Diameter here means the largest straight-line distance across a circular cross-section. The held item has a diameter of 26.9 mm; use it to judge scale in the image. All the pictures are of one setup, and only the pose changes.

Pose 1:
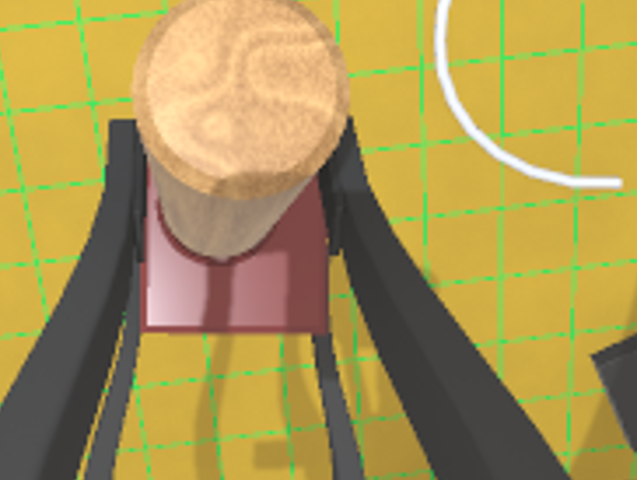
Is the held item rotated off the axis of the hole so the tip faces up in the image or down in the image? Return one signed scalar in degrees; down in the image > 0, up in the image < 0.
0

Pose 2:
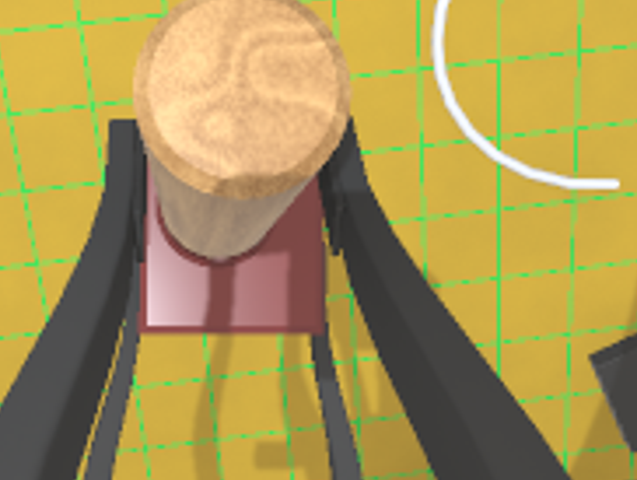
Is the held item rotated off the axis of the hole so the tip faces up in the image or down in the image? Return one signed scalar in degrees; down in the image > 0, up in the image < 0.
0

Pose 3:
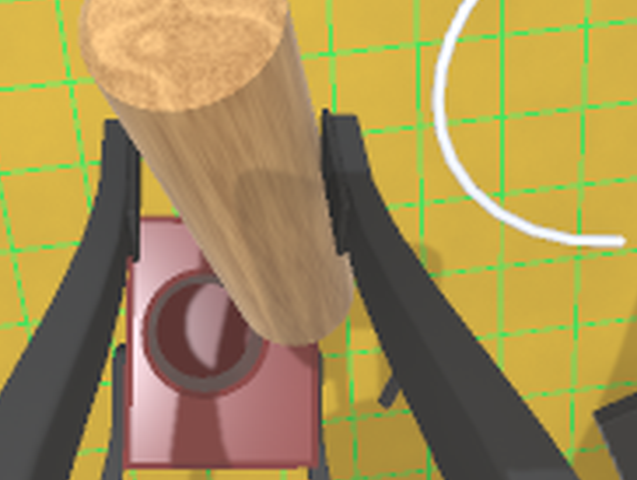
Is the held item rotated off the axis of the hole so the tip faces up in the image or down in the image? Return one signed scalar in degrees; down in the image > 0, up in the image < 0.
16

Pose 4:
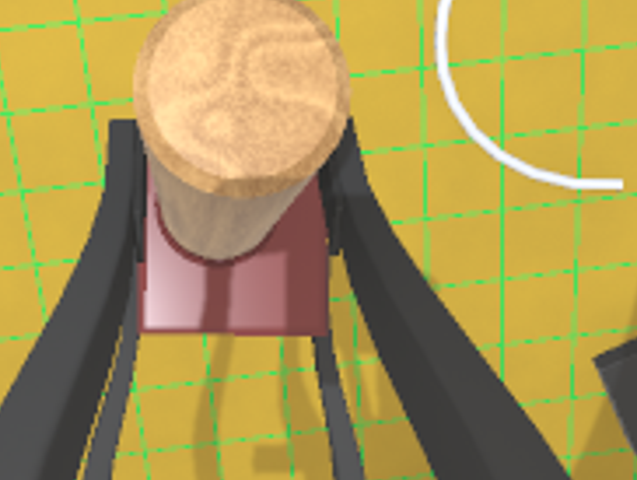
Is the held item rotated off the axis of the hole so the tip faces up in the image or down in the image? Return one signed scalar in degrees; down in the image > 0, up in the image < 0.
0

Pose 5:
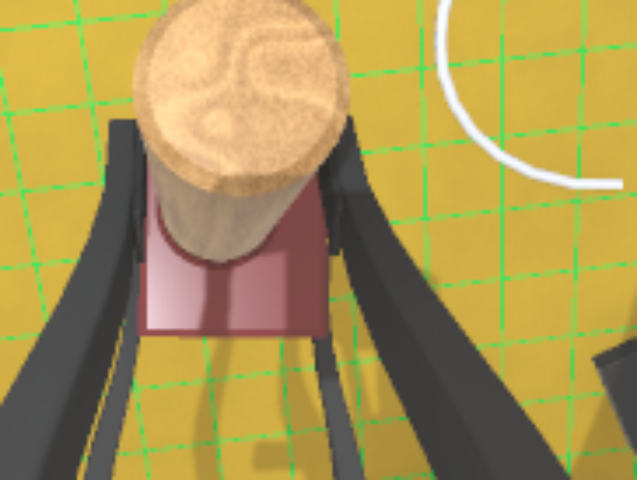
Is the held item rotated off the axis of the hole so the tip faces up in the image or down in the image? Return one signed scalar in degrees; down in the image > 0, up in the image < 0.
1

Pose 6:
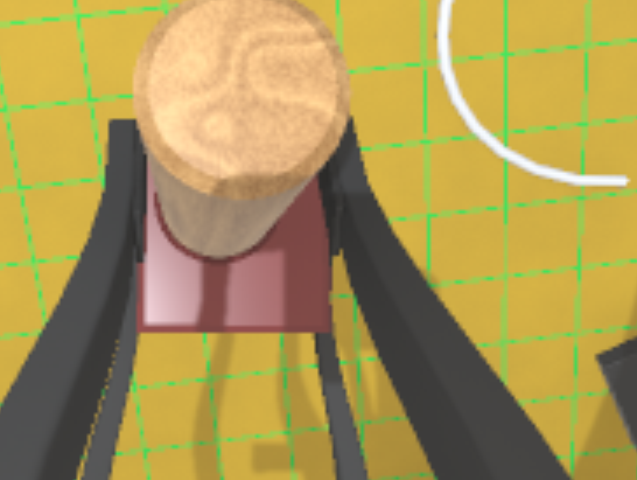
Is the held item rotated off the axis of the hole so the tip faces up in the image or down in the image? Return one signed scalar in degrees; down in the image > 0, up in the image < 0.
0

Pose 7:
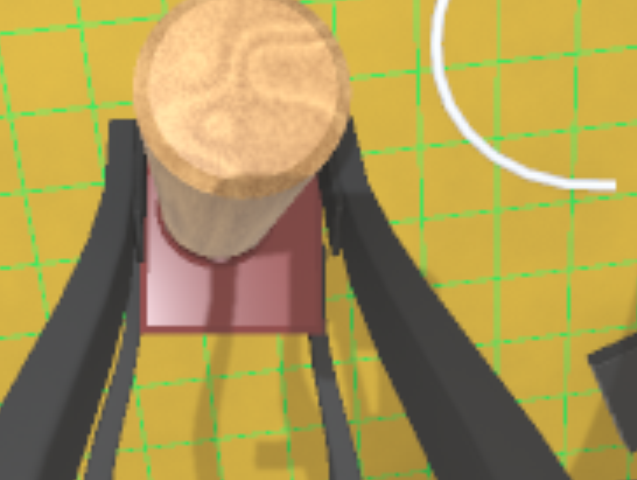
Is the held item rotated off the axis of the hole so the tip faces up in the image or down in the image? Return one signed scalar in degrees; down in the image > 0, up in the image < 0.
0

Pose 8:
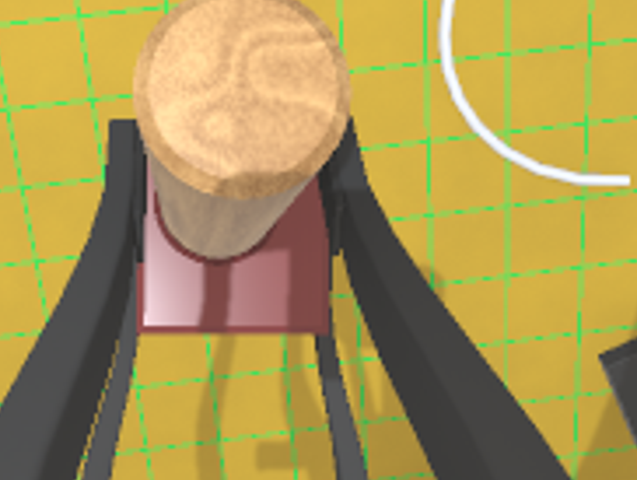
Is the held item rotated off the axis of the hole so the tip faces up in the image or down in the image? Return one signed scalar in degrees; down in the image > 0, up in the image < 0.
0
